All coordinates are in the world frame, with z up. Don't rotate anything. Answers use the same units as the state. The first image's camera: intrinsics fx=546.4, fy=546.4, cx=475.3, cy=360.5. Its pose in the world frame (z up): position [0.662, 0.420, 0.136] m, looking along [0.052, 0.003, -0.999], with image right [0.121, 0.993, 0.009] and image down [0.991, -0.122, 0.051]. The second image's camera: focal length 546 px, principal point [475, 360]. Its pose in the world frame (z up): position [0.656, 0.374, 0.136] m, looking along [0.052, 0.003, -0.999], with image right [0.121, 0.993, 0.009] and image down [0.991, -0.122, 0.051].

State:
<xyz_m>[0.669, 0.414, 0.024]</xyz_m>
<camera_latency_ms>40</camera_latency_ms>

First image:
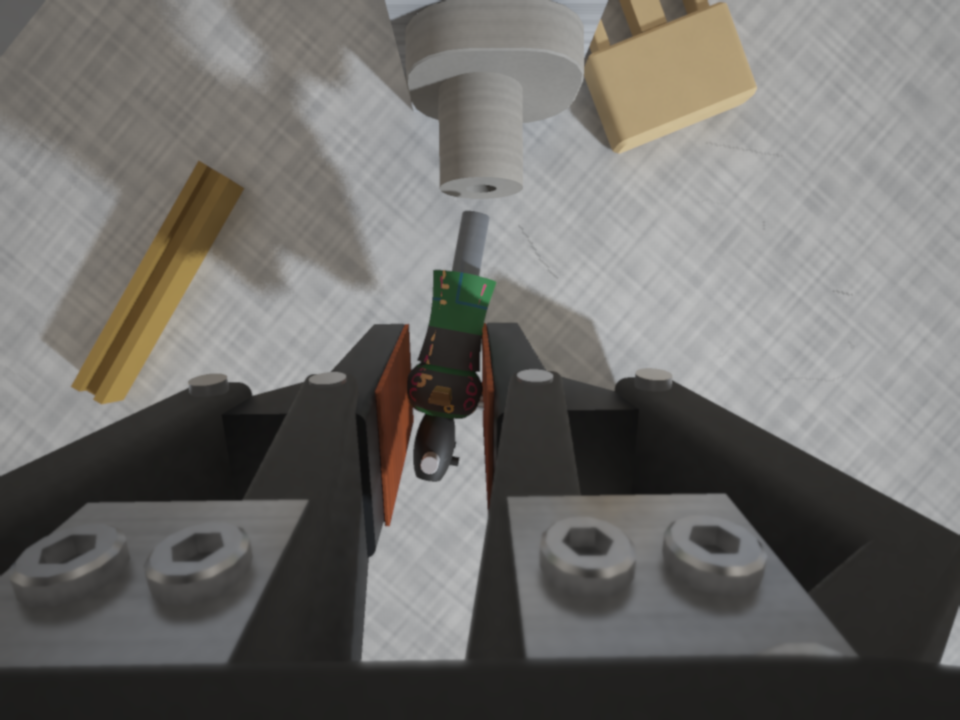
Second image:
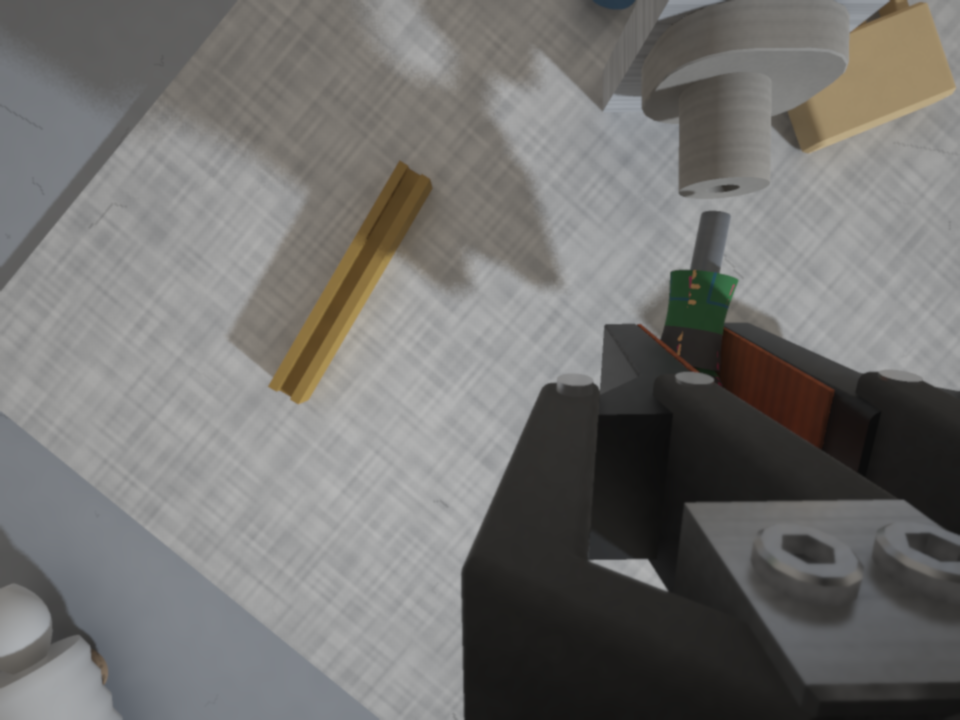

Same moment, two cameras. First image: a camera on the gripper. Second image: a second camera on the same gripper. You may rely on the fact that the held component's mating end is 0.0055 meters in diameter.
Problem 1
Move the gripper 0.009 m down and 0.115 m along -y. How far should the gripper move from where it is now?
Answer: [0.000, -0.115, -0.009]
